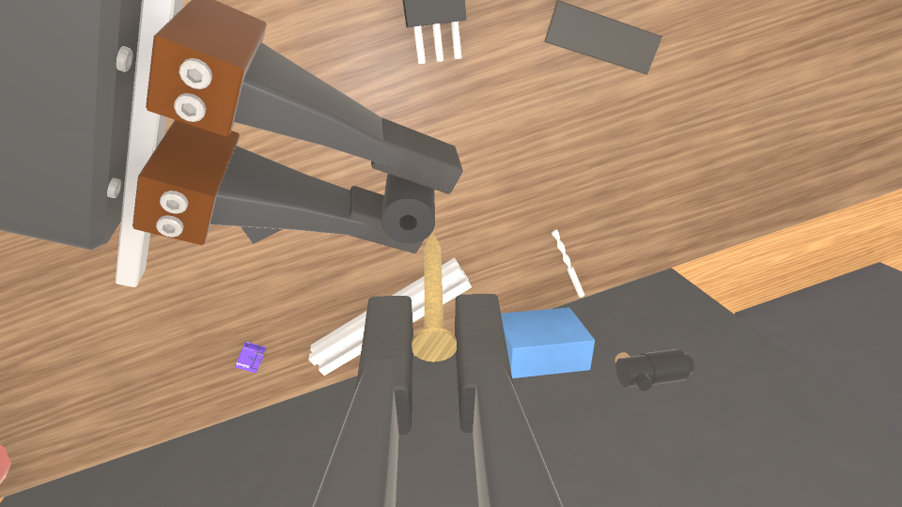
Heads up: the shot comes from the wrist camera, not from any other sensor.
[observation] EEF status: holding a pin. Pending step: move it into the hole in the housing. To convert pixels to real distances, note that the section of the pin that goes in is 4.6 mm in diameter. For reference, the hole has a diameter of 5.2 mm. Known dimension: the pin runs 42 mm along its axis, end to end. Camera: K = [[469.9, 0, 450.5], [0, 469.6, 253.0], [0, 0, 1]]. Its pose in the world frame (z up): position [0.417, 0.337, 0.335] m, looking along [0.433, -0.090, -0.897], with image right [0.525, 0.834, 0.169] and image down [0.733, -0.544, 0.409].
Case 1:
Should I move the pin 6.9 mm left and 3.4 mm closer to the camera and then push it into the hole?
Yes. It's already straight, so go ahead.
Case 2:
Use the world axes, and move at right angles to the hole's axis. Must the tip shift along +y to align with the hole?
No
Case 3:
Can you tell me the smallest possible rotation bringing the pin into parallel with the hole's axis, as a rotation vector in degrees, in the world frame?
[0, 0, 0]
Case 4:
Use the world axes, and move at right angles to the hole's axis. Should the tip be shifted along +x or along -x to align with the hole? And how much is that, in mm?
-x, 6.7 mm
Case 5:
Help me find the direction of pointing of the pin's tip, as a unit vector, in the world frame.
[-0.13, 0.23, -0.96]
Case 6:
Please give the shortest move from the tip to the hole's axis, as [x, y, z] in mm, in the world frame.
[-6.7, -3.9, 0.0]
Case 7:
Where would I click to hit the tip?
[432, 233]
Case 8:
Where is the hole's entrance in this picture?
[408, 222]
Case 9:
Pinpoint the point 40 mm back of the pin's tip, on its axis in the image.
[434, 338]
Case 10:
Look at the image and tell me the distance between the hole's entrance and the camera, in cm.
13.5 cm
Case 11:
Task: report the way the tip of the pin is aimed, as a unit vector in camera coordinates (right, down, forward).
[-0.04, -0.62, 0.79]
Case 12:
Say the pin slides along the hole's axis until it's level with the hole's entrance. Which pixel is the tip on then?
[432, 232]
